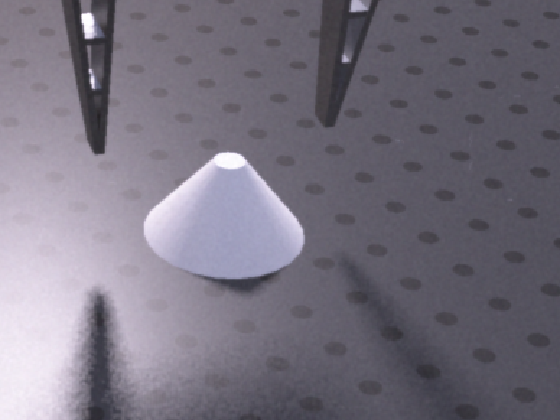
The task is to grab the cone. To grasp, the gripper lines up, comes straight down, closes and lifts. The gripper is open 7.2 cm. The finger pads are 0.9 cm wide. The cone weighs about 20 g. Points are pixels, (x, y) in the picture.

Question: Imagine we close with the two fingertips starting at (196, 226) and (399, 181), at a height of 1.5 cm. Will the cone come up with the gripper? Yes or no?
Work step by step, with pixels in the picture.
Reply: Way in: clear.
The fingers overlap it by 0.5 cm from their tips.
They only catch its edge, so the first finger pushes it aside.
Answer: No
